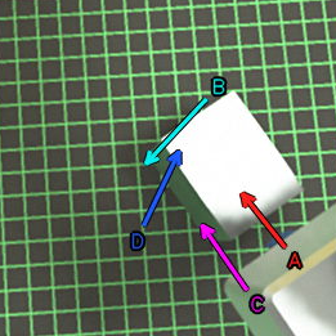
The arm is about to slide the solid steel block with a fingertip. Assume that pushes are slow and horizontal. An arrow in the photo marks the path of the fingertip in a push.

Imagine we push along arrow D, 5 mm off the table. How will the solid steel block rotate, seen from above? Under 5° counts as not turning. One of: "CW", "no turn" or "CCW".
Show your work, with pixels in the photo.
The push goes from [144, 224] to [178, 152].
In the photo, it goes mostly up.
The center of mass is at [219, 171]. Projected to the push's height, it's at [210, 175].
The push's line passes left of the center of mass.
Pushing up, left of the center of mass, turns it clockwise.
Answer: CW
